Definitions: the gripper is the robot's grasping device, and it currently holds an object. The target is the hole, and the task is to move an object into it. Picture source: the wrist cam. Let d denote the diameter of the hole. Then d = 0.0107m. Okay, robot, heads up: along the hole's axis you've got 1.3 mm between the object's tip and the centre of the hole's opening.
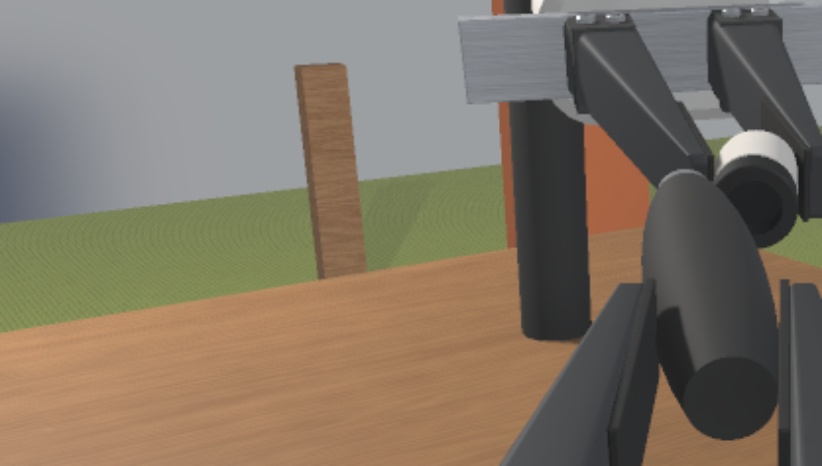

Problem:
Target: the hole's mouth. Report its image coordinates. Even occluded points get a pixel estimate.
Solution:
[753, 208]
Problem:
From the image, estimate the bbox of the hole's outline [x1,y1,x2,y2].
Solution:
[725, 181, 781, 234]
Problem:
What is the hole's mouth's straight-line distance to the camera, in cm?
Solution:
22.9 cm
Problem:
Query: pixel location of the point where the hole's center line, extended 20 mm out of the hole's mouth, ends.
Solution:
[750, 248]
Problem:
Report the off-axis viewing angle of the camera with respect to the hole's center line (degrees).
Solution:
20
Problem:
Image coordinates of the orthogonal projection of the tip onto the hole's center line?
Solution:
[753, 211]
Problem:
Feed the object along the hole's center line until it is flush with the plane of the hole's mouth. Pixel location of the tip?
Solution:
[685, 192]
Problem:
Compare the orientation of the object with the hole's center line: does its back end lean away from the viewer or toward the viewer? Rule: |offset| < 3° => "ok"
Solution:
ok
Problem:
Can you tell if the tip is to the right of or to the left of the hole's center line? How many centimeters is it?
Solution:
1.31 cm left
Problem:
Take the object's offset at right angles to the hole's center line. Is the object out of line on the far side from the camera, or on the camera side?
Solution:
On the camera side, 1.1 mm.
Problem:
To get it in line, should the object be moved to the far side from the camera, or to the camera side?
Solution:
To the far side from the camera, 1.1 mm.
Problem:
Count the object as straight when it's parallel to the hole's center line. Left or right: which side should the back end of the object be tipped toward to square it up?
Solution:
Left
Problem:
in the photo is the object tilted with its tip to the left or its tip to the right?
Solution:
left
